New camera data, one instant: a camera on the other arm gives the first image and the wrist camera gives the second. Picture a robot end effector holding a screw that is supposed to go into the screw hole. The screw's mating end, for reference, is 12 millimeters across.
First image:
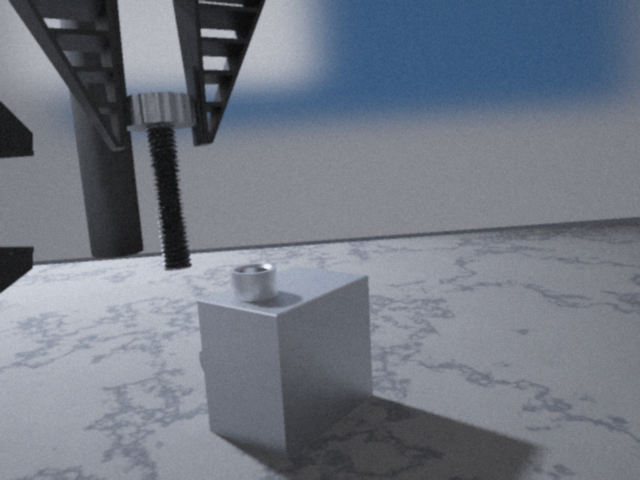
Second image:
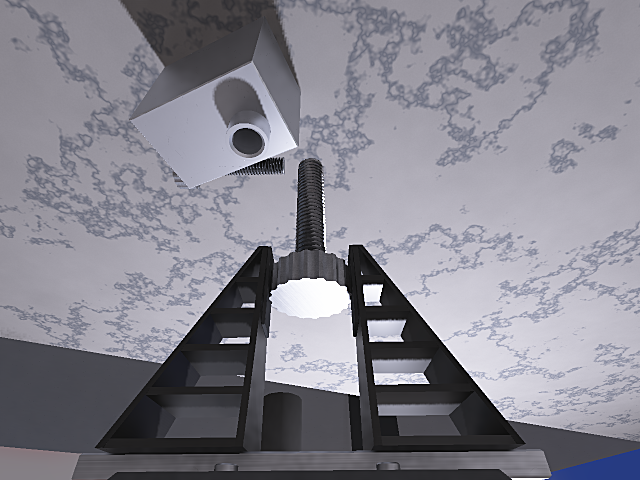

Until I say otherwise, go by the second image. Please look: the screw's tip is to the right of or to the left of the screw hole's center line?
Right
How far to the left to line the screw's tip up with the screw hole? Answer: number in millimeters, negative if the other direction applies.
30
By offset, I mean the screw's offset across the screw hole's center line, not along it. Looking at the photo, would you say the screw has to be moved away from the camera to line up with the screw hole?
No
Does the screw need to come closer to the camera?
Yes.
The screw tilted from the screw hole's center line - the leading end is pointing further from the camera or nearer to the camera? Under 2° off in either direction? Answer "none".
Nearer
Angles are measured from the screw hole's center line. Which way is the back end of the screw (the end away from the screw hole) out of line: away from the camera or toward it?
Away from the camera
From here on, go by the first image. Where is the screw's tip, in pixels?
[178, 268]
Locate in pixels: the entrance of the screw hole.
[253, 268]
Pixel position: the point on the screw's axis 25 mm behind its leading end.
[170, 208]
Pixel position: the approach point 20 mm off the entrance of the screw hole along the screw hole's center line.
[249, 221]
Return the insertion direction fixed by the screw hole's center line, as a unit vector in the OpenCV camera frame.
[0.05, 0.98, 0.18]
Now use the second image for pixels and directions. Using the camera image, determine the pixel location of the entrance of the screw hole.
[247, 143]
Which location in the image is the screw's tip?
[310, 167]
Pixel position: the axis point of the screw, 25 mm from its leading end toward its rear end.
[310, 206]
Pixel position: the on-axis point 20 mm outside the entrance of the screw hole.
[241, 169]
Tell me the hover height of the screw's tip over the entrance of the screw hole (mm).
3 mm
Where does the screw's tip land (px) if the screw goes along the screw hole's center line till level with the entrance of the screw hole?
[310, 164]
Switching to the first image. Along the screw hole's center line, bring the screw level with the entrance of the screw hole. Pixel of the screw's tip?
[178, 274]
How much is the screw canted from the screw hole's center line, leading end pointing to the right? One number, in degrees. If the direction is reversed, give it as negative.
1
